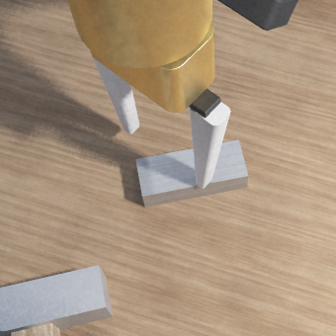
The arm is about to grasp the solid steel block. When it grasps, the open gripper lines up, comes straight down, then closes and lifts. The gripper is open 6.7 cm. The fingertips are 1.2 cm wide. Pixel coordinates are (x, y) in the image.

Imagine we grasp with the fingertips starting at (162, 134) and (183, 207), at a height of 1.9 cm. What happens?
It's held firmly, and lifts cleanly.
